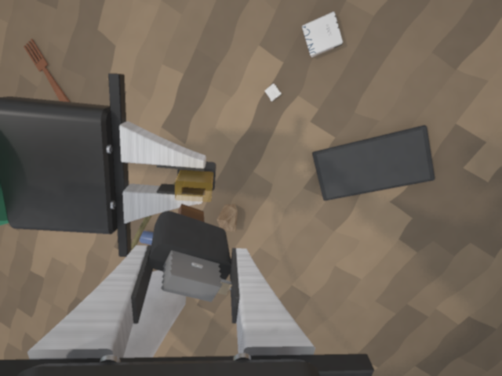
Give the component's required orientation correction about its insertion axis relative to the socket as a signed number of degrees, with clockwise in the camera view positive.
-22°

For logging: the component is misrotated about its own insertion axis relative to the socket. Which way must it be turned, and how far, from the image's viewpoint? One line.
counterclockwise 22 degrees

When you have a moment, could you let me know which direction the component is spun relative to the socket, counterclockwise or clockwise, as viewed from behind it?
Clockwise

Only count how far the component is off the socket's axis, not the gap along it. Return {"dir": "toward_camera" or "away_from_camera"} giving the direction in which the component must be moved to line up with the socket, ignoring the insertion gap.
{"dir": "toward_camera"}

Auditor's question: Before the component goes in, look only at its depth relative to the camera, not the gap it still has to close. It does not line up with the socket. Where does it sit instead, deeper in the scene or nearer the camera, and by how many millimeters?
Deeper in the scene, 5.9 mm

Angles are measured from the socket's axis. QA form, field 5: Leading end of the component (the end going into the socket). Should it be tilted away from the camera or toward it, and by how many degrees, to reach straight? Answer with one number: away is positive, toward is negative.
5°

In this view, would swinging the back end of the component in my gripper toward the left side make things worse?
No

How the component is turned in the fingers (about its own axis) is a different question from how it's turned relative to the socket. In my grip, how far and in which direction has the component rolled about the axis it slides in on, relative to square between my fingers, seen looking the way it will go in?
22° clockwise
